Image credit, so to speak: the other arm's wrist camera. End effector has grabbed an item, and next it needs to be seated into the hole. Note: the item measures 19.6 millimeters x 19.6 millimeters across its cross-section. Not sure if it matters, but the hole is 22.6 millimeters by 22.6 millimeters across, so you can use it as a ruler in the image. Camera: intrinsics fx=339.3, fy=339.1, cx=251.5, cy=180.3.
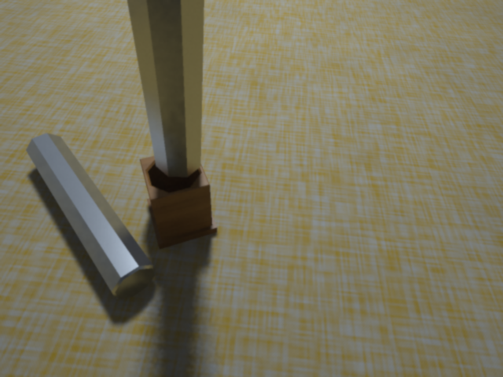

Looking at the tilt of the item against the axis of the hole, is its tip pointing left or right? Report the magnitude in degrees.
Left, 2°
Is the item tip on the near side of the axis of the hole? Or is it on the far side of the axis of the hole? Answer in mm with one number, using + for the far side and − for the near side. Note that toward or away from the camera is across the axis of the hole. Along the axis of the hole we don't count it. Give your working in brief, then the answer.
Tip at [178, 159], hole at [173, 171]
Gap along the axis ≈ 6.4 mm
Pushed straight in, it lands at [180, 169]
Its miss has a component of 0.9 px to the far side
Scale that way ≈ 1.54 px/mm
Offset = 0.9 / 1.54 = 0.6 mm
So: 0.6
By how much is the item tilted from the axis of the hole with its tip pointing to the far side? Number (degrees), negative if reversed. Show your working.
Tip at [178, 159]
50 mm back along its center line: [172, 72]
If it were straight, that would be at [163, 57]
The difference has a component of 13.5 px to the near side
At about 1.56 px/mm, that's 13.5 / 1.56 = 8.7 mm
Its back end leans asin(8.7 / 50) = 10° that way, so its tip points to the far side
So: 10
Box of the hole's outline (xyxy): [147, 153, 199, 190]
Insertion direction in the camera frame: [-0.05, 0.66, 0.75]
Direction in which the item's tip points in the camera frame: [-0.14, 0.53, 0.84]
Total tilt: 10°
